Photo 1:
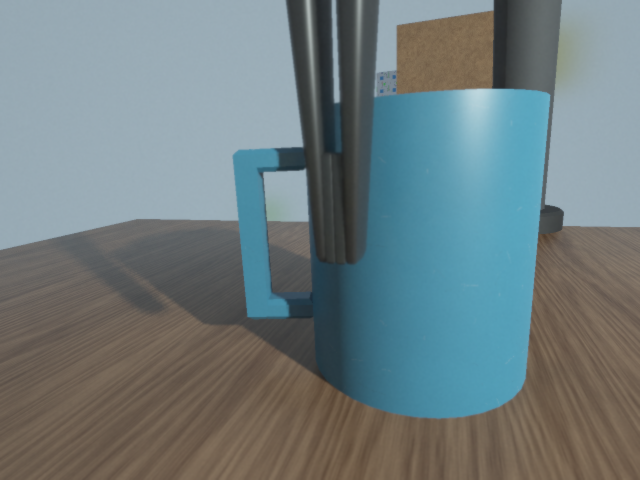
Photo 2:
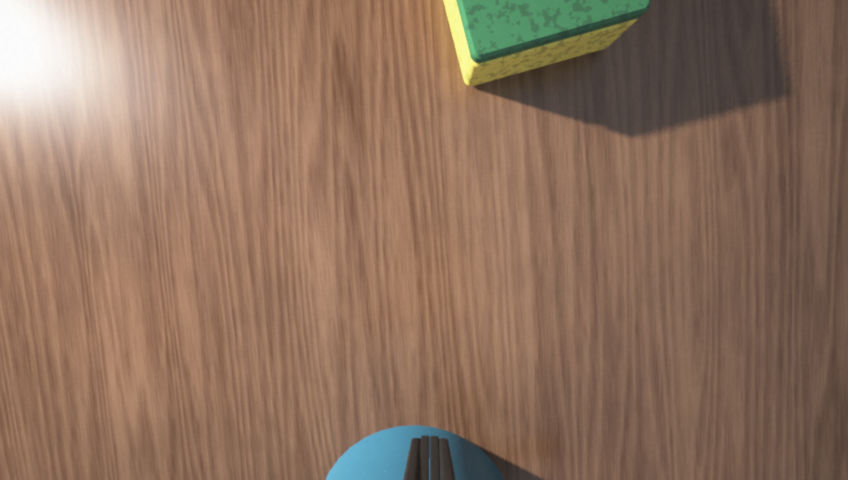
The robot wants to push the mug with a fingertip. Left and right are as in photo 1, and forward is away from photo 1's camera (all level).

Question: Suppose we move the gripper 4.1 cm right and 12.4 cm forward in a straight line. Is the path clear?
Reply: No.
